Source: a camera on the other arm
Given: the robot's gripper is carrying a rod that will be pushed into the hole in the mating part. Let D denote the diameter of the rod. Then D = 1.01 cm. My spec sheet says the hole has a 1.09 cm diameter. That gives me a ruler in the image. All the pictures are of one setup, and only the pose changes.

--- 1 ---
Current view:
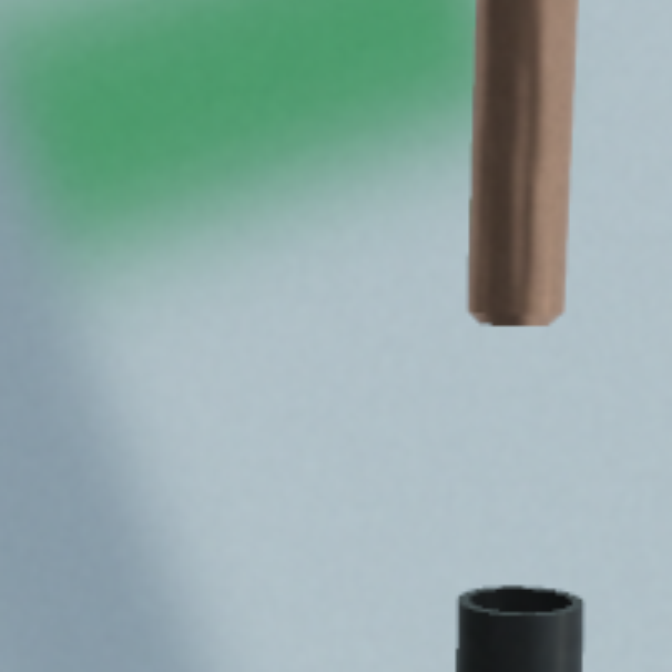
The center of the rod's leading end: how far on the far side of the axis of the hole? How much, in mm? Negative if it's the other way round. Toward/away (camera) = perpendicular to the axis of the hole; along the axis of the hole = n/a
1.0
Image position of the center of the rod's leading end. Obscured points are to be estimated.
[514, 323]
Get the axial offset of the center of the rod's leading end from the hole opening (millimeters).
29.1 mm

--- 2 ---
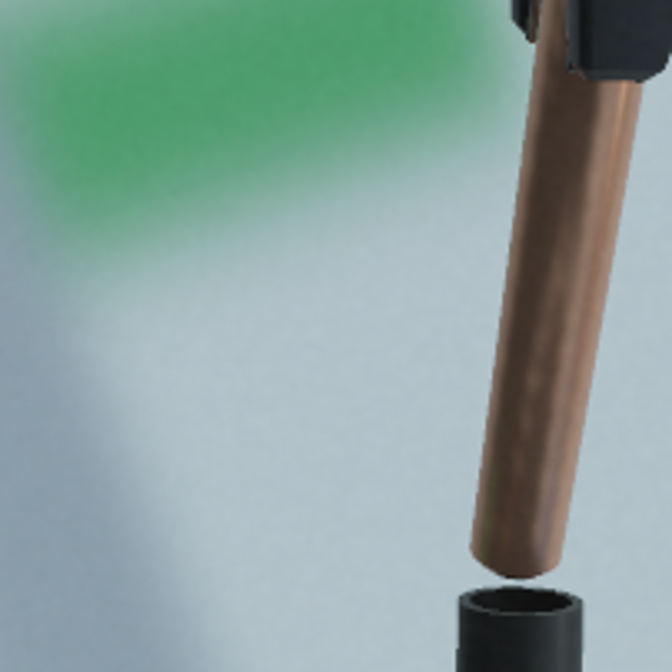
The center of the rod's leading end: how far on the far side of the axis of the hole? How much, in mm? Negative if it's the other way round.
4.7
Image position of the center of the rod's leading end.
[514, 560]
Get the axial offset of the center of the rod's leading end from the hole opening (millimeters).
3.3 mm

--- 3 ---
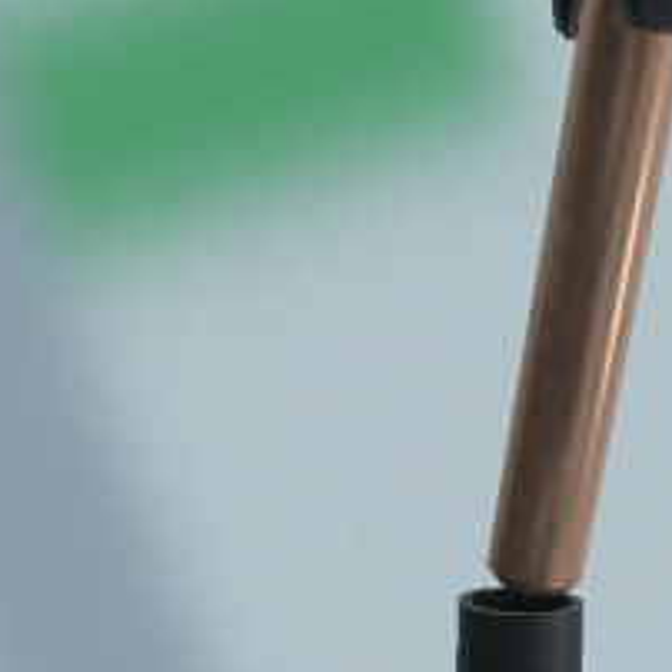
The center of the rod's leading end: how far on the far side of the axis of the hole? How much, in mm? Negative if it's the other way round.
-3.1
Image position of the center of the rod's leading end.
[532, 582]
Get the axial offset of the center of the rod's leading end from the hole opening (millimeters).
2.8 mm

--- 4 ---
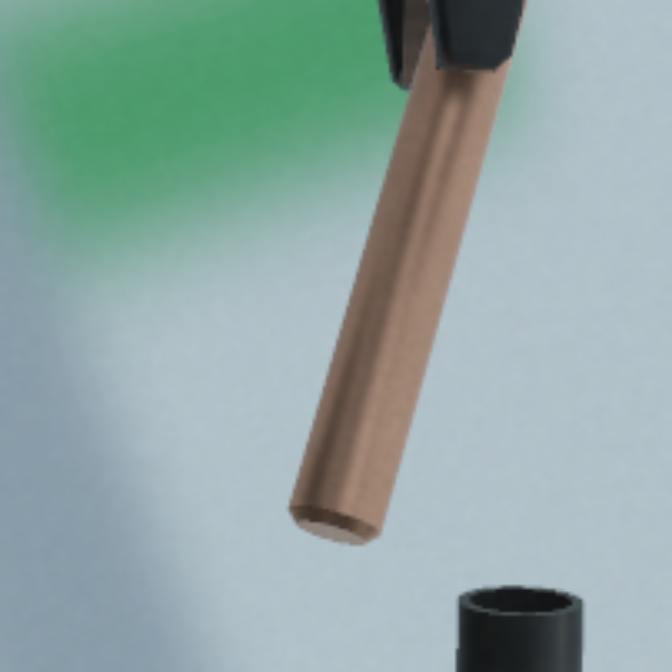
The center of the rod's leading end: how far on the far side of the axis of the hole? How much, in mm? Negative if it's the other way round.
-4.6
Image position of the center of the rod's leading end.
[331, 533]
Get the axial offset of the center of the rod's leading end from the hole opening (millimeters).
7.9 mm

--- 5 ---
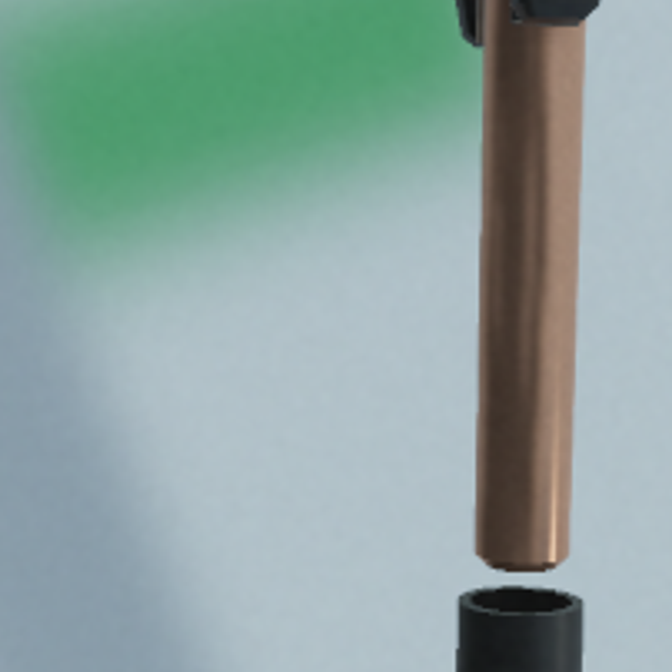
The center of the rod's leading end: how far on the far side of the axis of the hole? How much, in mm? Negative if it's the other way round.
0.0
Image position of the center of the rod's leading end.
[521, 565]
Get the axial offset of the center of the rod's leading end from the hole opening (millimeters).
3.8 mm

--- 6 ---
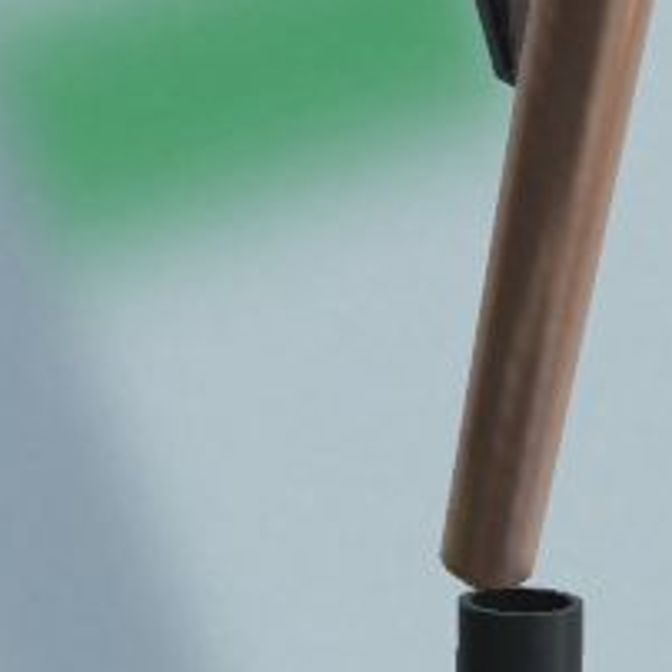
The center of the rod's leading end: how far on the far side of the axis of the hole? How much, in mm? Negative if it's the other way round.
-1.0
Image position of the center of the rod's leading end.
[485, 569]
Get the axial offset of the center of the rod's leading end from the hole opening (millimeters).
3.4 mm

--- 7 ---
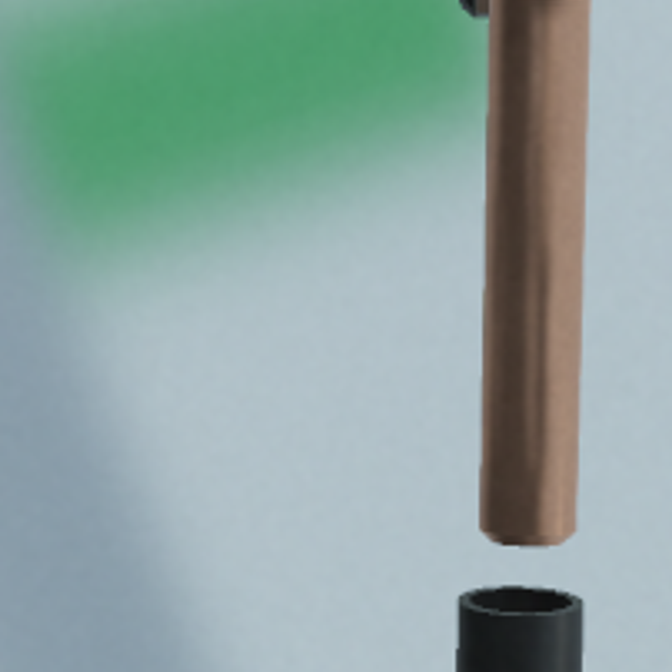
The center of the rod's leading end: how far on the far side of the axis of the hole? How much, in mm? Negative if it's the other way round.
-3.0
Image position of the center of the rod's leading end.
[527, 541]
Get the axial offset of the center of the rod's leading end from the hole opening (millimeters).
6.9 mm

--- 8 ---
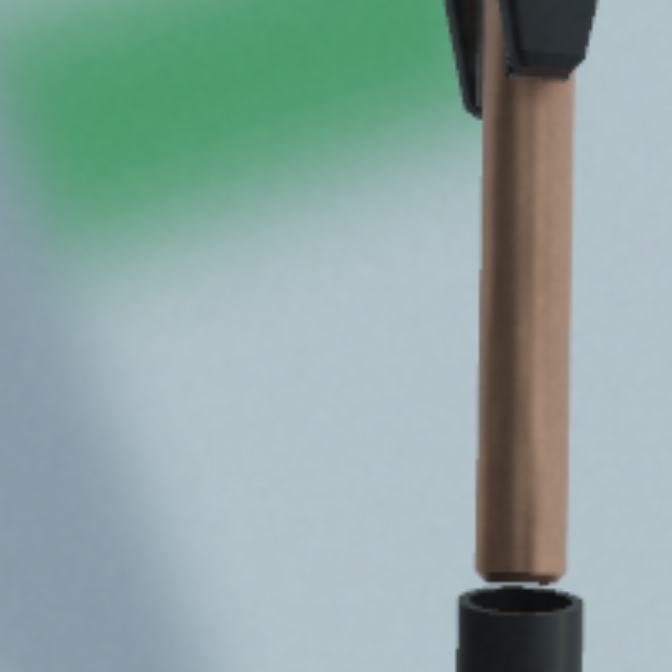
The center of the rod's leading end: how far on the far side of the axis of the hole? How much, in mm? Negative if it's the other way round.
4.1
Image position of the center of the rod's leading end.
[520, 583]
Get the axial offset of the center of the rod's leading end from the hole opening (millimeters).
0.9 mm
